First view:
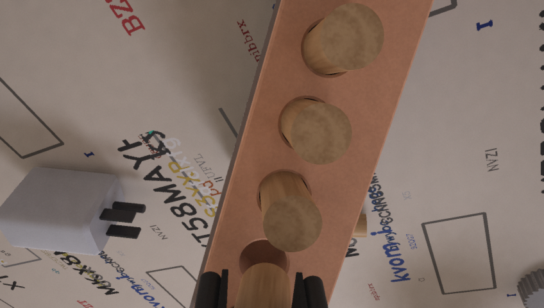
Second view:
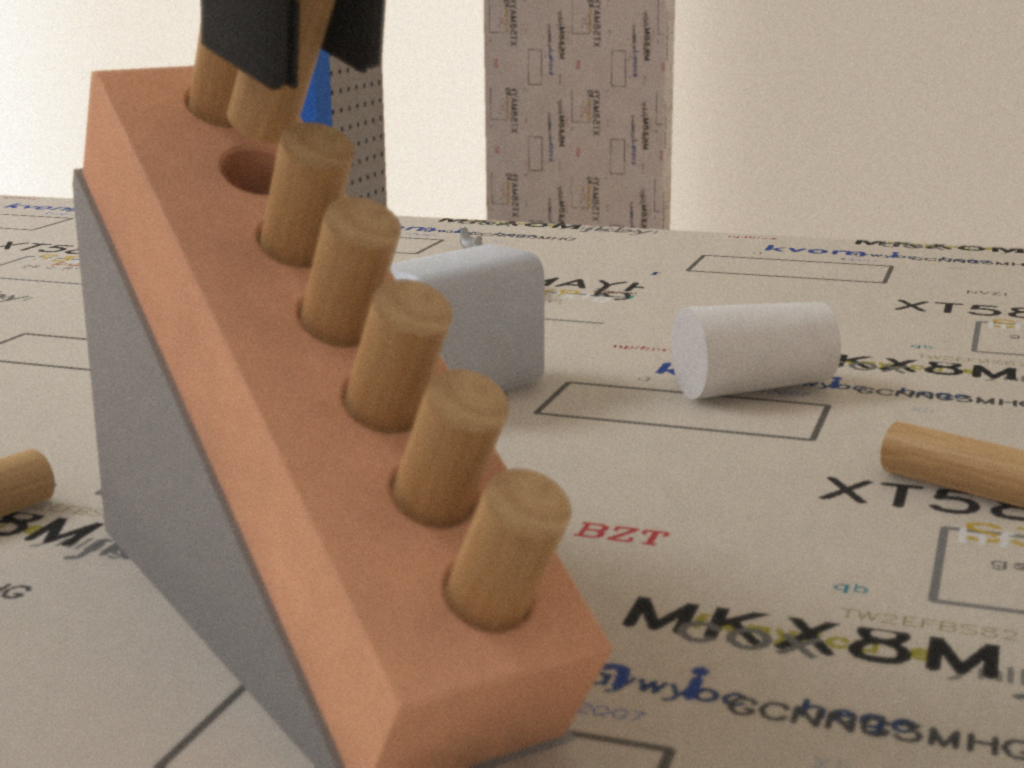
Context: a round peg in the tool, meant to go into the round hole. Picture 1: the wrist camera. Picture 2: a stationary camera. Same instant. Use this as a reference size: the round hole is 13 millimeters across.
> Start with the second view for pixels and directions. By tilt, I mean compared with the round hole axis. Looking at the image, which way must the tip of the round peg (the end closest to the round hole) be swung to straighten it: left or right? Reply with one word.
right

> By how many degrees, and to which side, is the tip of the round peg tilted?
4° to the left

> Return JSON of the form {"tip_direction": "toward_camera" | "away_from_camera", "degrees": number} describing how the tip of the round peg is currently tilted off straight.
{"tip_direction": "toward_camera", "degrees": 4}

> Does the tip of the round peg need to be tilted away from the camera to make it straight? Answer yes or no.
yes

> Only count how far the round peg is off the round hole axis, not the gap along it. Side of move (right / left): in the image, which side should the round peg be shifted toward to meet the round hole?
Right

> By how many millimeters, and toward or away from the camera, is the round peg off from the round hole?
1 mm away from the camera.

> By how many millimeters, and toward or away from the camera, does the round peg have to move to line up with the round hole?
1 mm toward the camera.
